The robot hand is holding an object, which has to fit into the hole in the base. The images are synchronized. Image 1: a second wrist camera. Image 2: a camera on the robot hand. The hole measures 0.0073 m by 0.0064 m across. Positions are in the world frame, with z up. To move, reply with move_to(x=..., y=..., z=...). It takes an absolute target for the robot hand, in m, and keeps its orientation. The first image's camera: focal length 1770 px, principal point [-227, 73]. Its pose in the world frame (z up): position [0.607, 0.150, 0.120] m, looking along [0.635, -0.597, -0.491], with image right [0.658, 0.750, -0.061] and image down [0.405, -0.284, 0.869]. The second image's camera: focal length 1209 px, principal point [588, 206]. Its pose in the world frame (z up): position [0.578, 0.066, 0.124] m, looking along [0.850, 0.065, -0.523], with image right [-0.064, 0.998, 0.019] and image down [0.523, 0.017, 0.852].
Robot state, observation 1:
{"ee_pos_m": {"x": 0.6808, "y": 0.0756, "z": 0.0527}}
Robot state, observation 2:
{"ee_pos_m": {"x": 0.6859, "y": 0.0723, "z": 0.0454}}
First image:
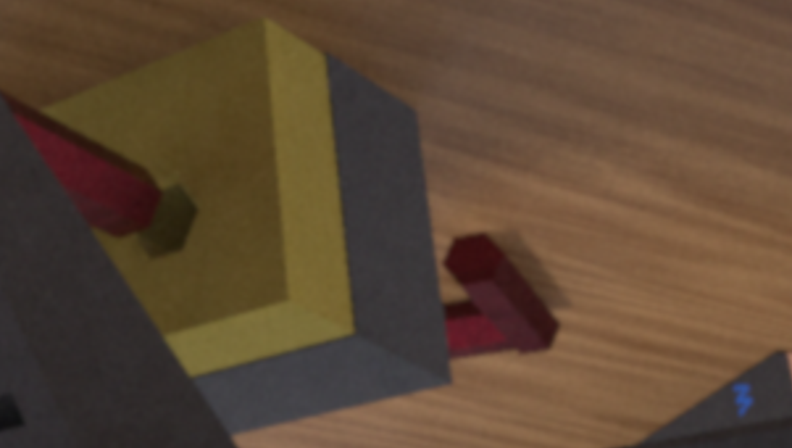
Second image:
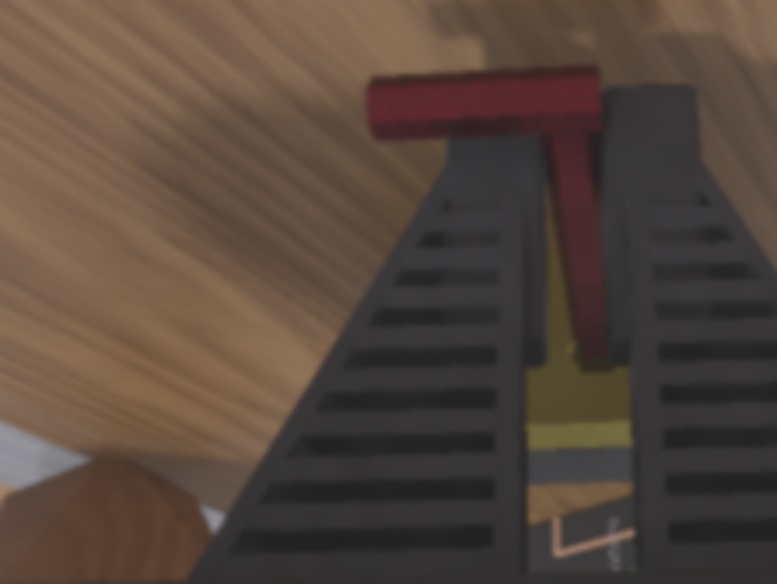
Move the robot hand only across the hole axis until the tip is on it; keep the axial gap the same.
move_to(x=0.6859, y=0.0722, z=0.0454)
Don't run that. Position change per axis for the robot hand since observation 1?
{"x": 0.0051, "y": -0.0033, "z": -0.0073}
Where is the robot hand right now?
{"x": 0.6859, "y": 0.0723, "z": 0.0454}
